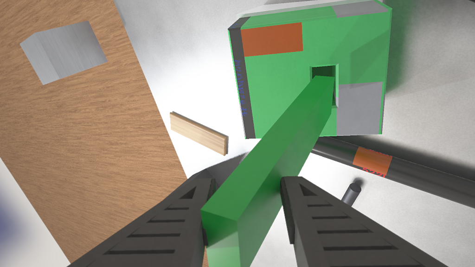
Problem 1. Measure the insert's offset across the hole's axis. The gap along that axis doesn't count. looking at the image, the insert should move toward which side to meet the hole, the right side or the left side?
the right side

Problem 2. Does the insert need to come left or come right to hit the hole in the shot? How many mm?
Right, 0.8 mm

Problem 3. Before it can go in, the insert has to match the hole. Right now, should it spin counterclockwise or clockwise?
counterclockwise

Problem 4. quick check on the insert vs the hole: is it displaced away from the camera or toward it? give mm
away from the camera, 1.0 mm

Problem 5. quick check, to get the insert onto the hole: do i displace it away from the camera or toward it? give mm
toward the camera, 1.0 mm

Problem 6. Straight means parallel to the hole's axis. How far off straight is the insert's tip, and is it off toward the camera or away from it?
5°, away from the camera

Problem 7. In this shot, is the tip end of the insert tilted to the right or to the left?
It's tilted to the right.

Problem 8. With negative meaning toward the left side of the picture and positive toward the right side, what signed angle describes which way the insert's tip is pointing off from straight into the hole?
+15°
